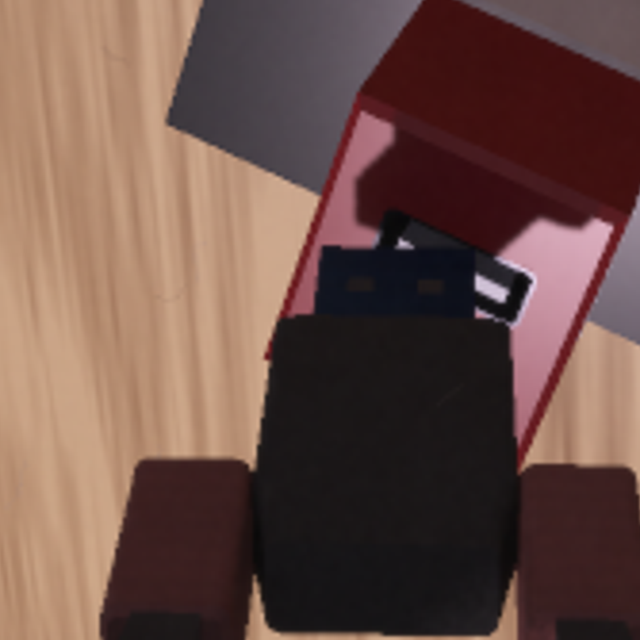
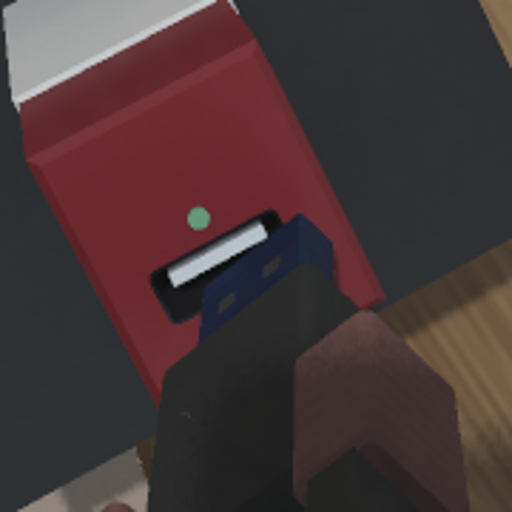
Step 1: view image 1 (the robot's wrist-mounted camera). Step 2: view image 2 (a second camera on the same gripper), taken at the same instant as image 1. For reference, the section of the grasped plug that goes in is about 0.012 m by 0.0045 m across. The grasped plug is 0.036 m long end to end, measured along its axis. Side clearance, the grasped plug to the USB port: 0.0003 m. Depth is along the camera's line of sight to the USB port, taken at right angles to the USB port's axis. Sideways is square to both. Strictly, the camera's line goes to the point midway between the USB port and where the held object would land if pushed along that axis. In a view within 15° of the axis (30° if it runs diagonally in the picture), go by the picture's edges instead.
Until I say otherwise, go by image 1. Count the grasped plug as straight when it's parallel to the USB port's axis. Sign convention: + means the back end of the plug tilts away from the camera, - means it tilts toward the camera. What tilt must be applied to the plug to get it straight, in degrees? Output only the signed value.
+8
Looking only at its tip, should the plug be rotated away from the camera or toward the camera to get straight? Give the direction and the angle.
Toward the camera, 8°
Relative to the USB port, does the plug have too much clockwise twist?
No.
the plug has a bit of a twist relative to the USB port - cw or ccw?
ccw
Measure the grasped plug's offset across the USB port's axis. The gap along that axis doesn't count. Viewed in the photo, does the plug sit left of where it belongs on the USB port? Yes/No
Yes
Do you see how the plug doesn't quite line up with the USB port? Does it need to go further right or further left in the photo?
It needs to go further right.
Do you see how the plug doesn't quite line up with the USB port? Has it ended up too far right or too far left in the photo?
It's ended up too far left.
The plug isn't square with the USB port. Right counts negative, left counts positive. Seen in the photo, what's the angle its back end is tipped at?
-14°
